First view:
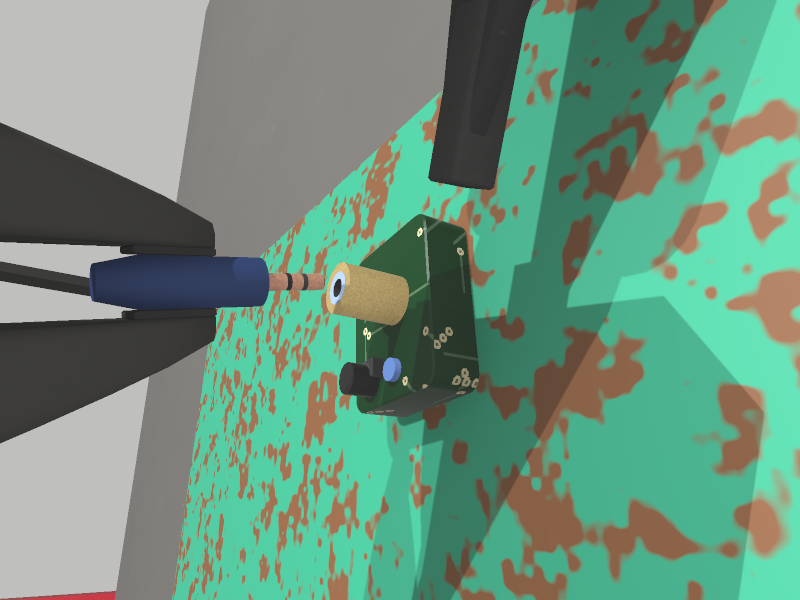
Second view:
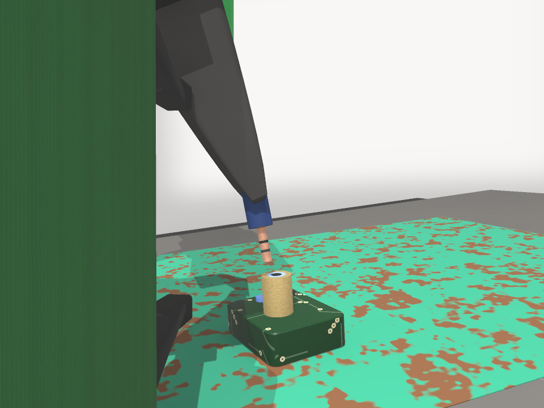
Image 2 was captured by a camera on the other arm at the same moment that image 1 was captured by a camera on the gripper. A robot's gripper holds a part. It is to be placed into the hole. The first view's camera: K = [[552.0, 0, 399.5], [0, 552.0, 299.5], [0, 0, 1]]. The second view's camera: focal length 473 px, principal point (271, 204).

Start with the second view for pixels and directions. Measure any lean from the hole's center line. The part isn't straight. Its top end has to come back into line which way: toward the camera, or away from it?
toward

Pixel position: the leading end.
(267, 262)

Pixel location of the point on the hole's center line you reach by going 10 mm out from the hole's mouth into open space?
(274, 249)

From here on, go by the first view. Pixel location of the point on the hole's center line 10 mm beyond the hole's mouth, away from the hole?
(294, 278)

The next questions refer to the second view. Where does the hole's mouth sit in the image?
(276, 274)

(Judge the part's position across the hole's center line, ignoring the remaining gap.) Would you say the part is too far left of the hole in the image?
Yes

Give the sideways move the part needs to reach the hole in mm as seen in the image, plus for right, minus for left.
+3 mm

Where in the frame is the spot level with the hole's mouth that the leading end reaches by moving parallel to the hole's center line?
(268, 275)

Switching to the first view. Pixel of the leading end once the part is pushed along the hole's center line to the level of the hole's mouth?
(343, 286)

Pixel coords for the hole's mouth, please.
(337, 288)

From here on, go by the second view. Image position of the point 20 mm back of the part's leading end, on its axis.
(257, 211)

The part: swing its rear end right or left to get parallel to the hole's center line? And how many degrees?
right, 8°

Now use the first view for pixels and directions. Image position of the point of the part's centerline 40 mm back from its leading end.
(111, 282)

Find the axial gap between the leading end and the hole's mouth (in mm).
5 mm

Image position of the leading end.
(322, 281)
